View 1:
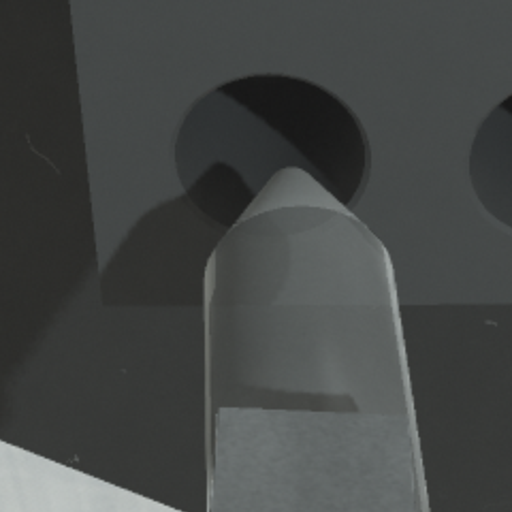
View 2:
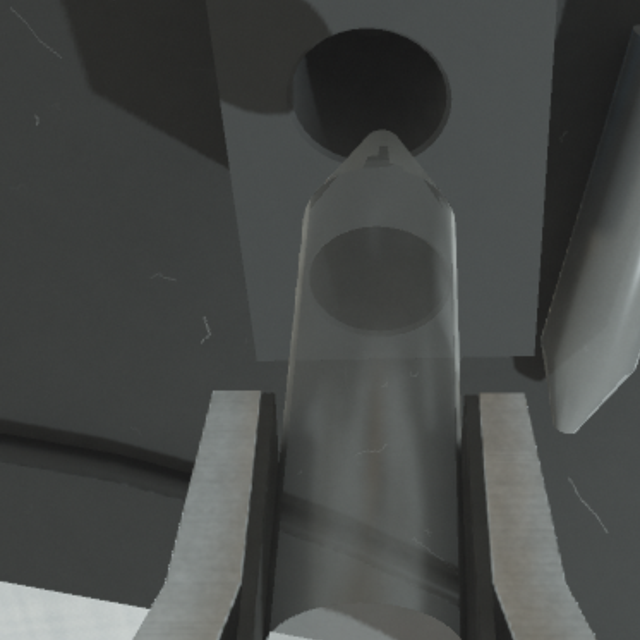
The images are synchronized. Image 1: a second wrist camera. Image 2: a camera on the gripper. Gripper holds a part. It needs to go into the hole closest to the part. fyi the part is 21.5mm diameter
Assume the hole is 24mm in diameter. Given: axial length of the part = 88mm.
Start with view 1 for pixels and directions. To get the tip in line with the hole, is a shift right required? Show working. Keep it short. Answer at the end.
Tip at (291, 185), hole at (270, 162)
Gap along the axis ≈ 8.2 mm
Pushed straight in, it lands at (290, 148)
Its miss has a component of 20.1 px right
Scale that way ≈ 7.96 px/mm
Offset = 20.1 / 7.96 = 2.5 mm
Answer: No
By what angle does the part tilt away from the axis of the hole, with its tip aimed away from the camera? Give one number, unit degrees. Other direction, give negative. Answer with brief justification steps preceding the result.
Tip at (291, 185)
30 mm back along its center line: (304, 344)
If it were straight, that would be at (294, 342)
The difference has a component of 2.6 px away from the camera
At about 7.11 px/mm, that's 2.6 / 7.11 = 0.4 mm
Its rear end leans asin(0.4 / 30) = 1° that way, so its tip points towards the camera
Answer: -1
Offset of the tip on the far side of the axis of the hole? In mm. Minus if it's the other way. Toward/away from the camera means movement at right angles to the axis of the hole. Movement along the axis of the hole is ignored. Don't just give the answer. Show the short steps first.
View 1: tip at (291, 185), hole at (270, 162)
View 2: tip at (382, 144), hole at (369, 100)
Let g be the gap along the axis, d the offset away from view 1's camera, and s the offset to the right in view 1
s ≈ 2.5 mm
In view 1 it looks 2.8 mm out along the axis: 0.55 g + 0.84 d - 0.01 s = 2.8
In view 2 it looks 2.2 mm across the axis (right is positive): -1.0 d + 0.07 s = 2.2
Solving: g = 8.2 mm, d = -2.0 mm
Answer: -2.0
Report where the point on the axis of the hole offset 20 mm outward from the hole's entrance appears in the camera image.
(271, 256)
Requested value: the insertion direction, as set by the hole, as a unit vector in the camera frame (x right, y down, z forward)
[-0.08, -0.68, 0.73]
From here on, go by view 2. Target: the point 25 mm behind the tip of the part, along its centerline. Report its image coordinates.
(378, 254)
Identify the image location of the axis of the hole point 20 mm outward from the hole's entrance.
(366, 177)
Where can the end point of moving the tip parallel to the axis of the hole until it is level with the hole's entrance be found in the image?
(383, 113)
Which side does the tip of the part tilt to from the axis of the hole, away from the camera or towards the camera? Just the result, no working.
Towards
